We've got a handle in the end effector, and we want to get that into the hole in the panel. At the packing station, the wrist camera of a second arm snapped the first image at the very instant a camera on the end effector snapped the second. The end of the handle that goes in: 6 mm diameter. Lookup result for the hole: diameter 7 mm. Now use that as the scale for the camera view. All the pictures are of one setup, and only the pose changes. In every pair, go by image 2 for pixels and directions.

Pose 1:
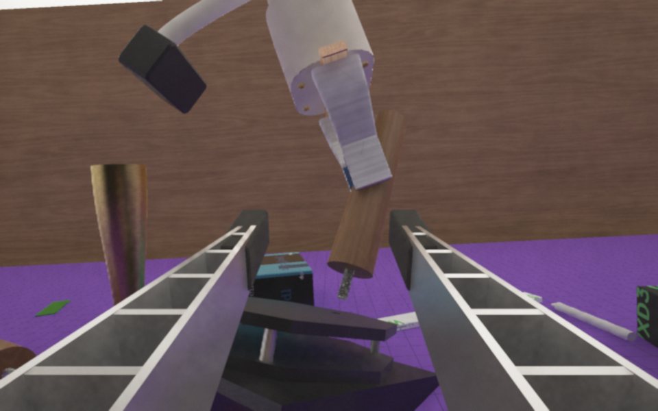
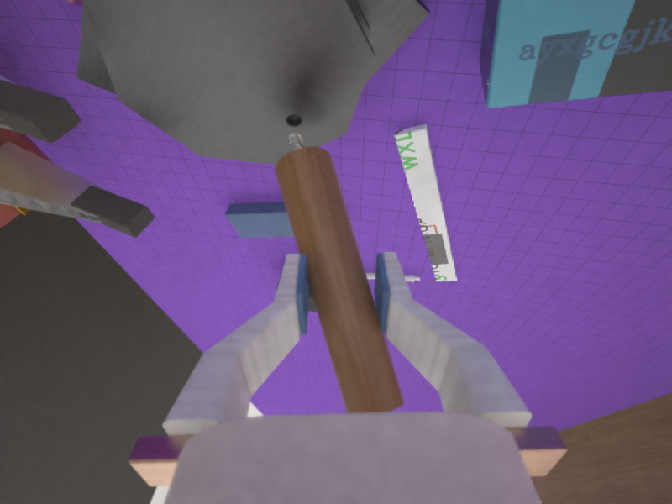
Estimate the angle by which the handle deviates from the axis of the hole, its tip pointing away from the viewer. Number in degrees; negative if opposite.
-7

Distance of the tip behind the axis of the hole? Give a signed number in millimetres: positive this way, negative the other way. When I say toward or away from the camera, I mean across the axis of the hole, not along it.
1.6
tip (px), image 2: [294, 136]
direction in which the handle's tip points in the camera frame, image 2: [-0.28, -0.91, 0.29]

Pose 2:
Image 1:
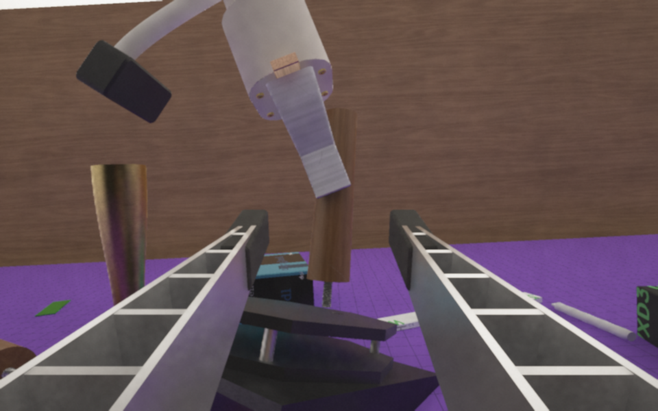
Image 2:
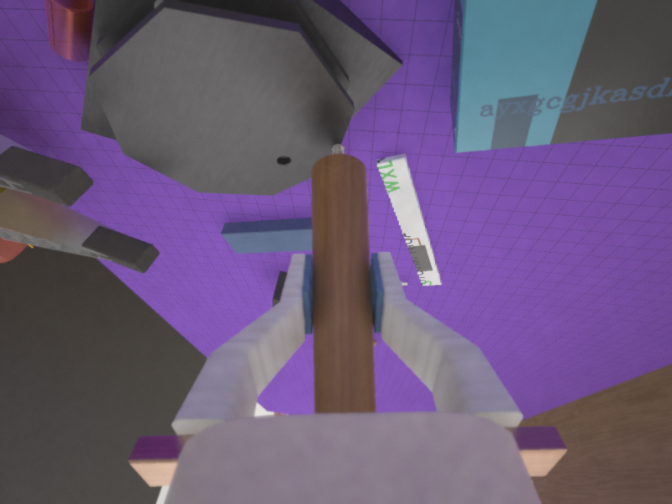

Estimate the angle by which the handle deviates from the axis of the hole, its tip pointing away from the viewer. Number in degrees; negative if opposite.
4

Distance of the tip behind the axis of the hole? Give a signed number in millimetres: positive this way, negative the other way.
-6.8
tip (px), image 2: [338, 148]
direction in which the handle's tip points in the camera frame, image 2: [-0.02, -0.88, 0.47]

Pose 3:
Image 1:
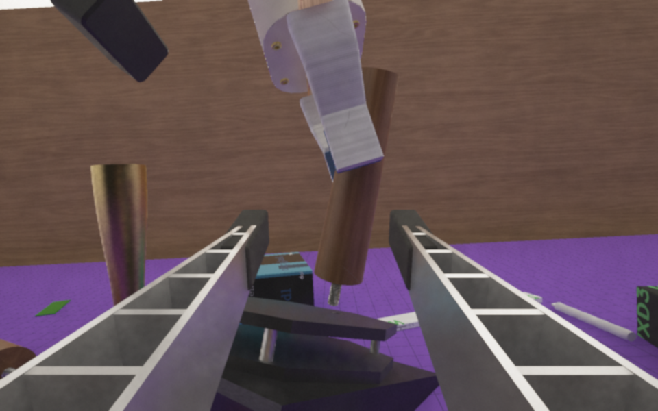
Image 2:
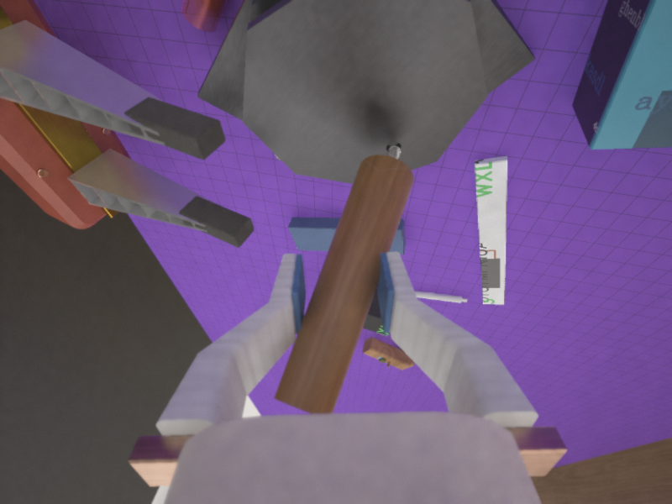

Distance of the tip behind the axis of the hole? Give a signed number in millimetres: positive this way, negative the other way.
-2.9
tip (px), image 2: [395, 149]
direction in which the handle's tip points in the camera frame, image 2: [0.33, -0.85, 0.40]

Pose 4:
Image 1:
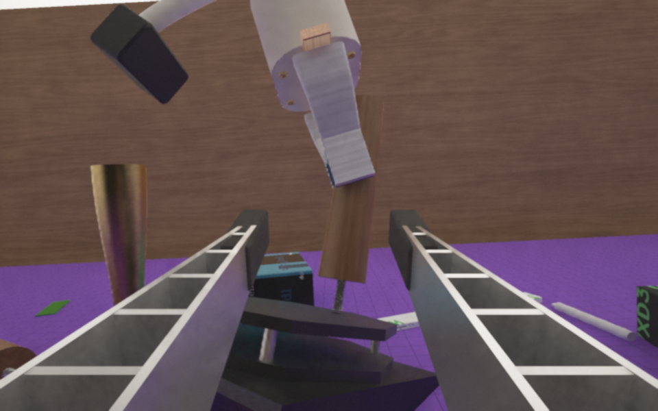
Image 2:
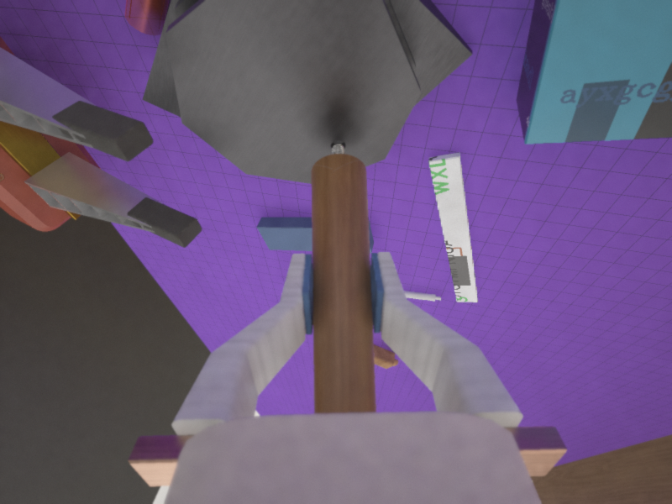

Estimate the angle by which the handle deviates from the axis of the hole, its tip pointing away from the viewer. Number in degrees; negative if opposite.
0

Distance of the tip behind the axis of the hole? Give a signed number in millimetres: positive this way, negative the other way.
0.0
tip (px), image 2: [338, 148]
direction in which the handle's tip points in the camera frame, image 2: [-0.02, -0.88, 0.47]

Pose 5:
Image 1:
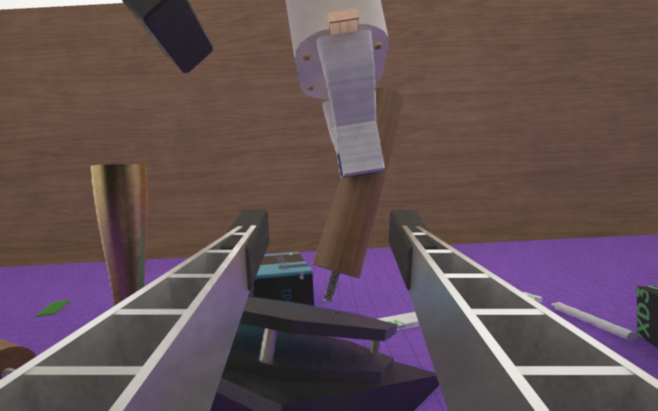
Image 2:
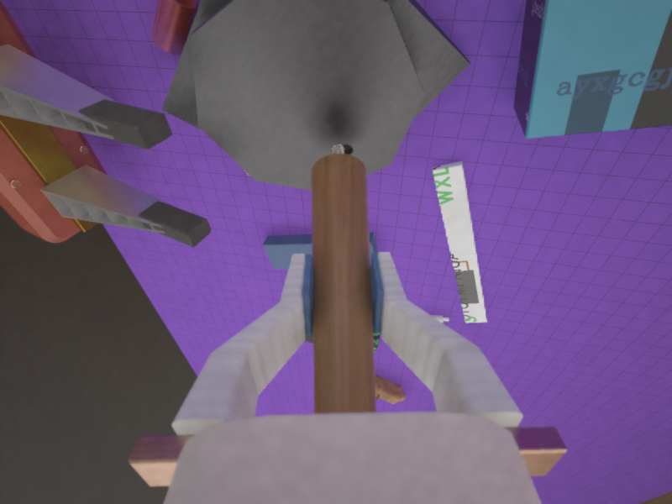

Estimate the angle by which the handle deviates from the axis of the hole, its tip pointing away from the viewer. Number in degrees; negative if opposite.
-8

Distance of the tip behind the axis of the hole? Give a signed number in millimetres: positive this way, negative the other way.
-6.1
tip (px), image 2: [338, 148]
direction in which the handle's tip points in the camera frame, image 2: [-0.02, -0.88, 0.47]

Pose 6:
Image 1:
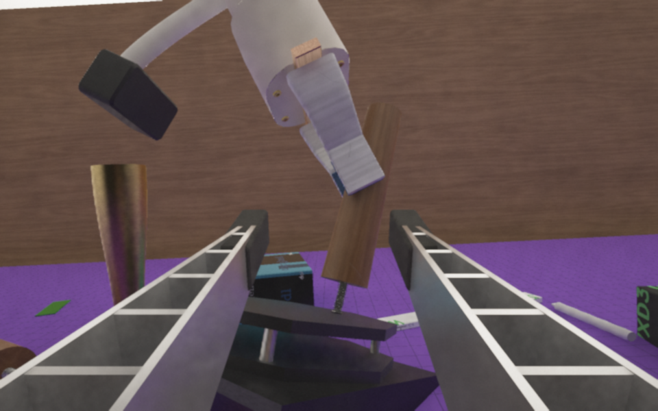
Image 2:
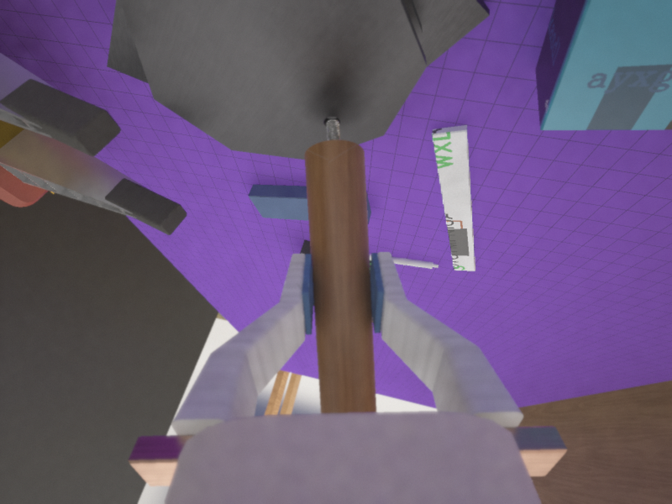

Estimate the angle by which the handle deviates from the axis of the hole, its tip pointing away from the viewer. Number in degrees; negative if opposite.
-5

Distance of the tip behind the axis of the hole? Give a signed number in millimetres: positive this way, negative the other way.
-0.1
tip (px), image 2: [332, 123]
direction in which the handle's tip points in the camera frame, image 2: [-0.05, -0.97, 0.22]
